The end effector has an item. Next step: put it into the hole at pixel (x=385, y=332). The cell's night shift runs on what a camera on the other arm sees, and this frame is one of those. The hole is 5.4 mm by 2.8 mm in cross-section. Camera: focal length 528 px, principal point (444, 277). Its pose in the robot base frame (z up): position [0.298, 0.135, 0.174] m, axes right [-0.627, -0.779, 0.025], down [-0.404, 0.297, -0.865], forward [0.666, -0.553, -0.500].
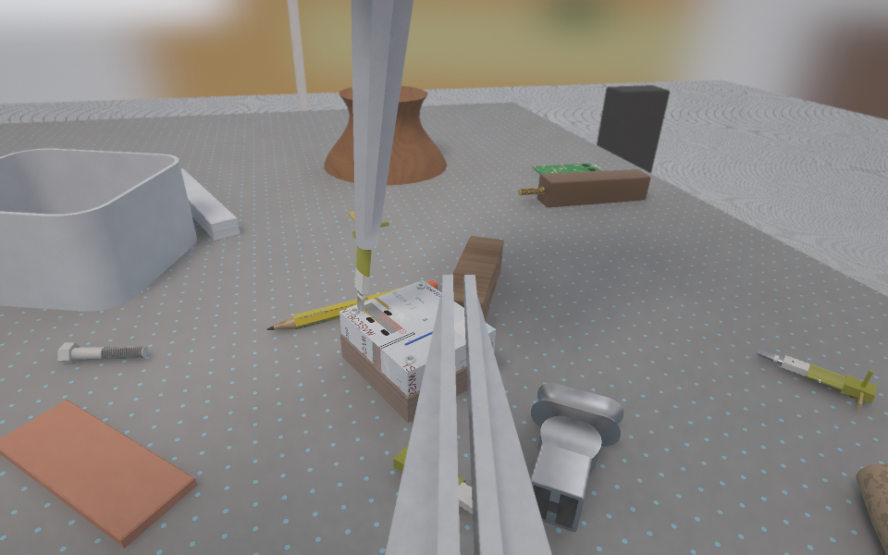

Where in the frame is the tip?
(360, 309)
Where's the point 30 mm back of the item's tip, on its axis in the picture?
(363, 257)
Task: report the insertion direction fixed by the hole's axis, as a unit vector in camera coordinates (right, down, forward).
[-0.03, 0.87, 0.50]
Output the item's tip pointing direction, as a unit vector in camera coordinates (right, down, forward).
[-0.14, 0.81, 0.57]
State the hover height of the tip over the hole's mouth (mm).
2.4 mm
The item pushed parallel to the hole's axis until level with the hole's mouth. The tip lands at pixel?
(360, 313)
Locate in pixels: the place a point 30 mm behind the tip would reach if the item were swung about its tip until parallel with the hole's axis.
(356, 254)
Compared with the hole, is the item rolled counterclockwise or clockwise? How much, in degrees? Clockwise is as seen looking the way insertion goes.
Unclear from this view: somewhere between 24.0 deg clockwise and 15.0 deg counterclockwise. A closer look or another angle would help.
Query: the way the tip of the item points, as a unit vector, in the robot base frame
[0.13, 0.04, -0.99]
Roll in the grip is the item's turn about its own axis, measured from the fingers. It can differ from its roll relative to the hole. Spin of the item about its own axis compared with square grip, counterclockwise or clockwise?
Counterclockwise
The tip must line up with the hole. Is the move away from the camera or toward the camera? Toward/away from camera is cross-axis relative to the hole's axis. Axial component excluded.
Toward
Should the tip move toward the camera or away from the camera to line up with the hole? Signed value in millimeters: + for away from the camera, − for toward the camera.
-17.3
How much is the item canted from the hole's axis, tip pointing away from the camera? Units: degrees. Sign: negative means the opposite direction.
5.6
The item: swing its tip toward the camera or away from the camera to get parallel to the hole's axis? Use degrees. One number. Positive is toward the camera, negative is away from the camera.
5.6
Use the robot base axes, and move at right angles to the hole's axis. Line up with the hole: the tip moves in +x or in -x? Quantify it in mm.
-x, 20.5 mm
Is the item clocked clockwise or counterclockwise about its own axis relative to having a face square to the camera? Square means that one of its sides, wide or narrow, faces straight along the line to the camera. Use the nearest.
Counterclockwise
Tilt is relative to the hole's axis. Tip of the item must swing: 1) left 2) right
2
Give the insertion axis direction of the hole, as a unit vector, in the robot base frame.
[0.00, 0.00, -1.00]
